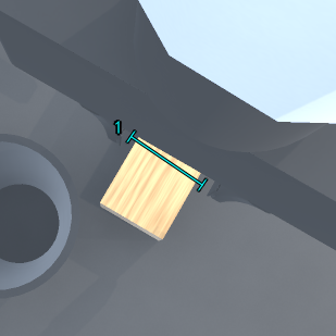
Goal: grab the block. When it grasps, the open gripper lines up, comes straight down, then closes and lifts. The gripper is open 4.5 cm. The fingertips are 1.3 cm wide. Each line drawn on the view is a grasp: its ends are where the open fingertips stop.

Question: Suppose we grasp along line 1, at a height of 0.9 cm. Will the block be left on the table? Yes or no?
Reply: No
